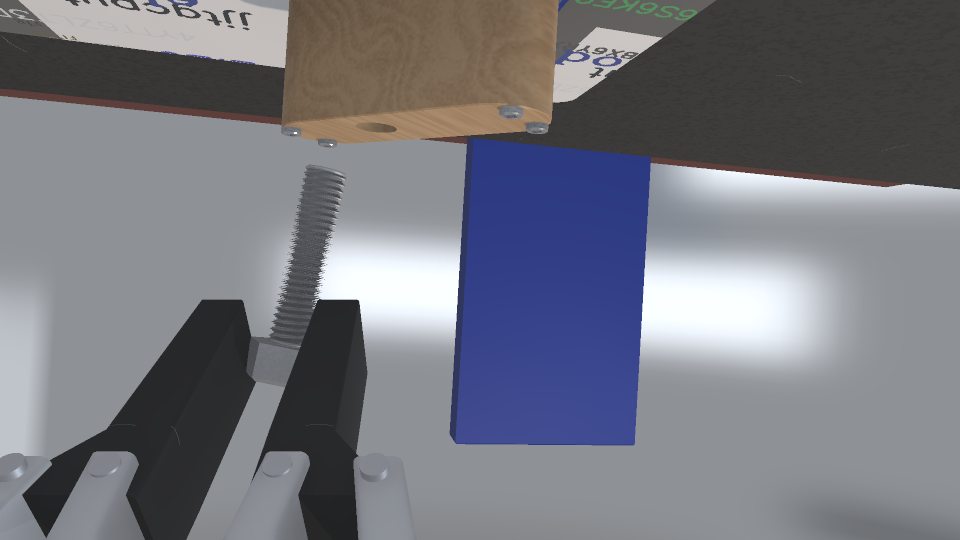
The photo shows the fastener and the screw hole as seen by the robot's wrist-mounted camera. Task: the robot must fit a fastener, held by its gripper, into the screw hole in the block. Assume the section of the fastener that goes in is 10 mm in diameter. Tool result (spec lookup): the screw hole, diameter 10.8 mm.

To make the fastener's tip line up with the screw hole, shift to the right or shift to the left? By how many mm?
right, 11.4 mm
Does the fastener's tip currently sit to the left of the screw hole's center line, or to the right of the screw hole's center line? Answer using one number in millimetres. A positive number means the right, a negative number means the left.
-11.4
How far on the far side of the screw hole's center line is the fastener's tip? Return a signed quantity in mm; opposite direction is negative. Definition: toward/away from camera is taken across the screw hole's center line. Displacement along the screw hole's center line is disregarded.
-15.5
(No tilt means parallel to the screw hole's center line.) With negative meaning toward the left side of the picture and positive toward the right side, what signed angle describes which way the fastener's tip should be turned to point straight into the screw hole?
-8°
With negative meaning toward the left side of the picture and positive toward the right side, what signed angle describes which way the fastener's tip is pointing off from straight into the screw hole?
+8°
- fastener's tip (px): (326,170)
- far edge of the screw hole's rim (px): (375,132)
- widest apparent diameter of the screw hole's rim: 42 px
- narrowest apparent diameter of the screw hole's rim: 9 px
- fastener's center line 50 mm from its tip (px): (281,380)
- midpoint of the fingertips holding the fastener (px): (287,338)
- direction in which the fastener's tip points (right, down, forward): [0.20, -0.98, 0.04]
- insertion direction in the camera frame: [0.06, -1.00, 0.01]
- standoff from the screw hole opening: 14.8 mm
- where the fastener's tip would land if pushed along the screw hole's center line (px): (330,107)
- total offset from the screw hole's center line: 19.2 mm
